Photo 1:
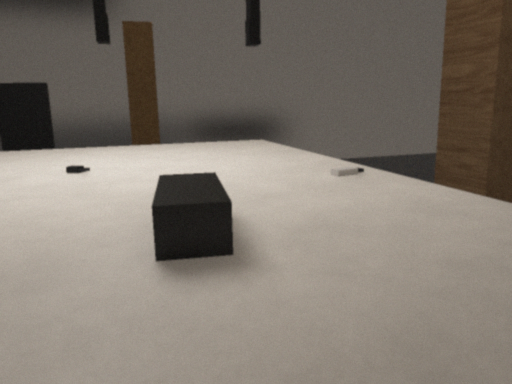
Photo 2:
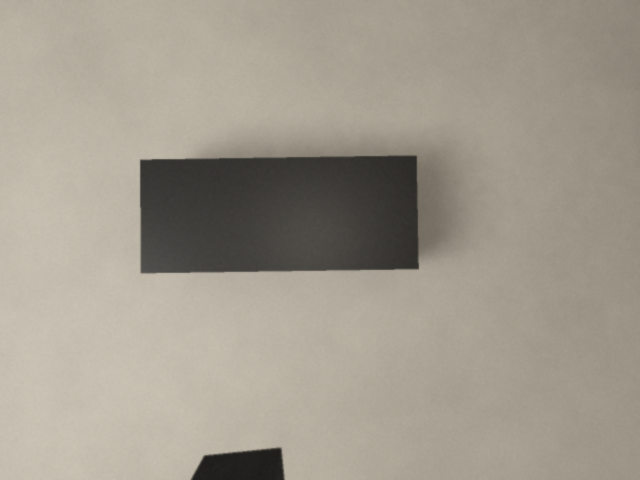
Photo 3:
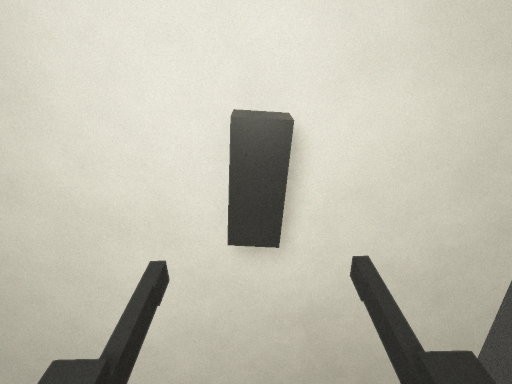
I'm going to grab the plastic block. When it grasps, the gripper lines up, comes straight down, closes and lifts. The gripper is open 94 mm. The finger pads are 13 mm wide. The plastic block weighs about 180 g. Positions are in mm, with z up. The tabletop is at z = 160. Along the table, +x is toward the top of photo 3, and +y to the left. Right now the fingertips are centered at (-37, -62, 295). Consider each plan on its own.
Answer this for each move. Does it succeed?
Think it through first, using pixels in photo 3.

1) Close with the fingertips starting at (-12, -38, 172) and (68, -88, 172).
Open fingertips: (229, 151) and (292, 49)
Their height above the table: 12 mm
Way in: a finger hits the plastic block at (233, 164).
Answer: No

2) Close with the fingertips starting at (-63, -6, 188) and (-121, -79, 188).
Open fingertips: (194, 212) and (274, 264)
Their height above the table: 28 mm
Way in: clear.
The fingers overlap it by 7 mm from their tips.
They meet a corner or a slope.
That's too steep for friction to hold.
Answer: No
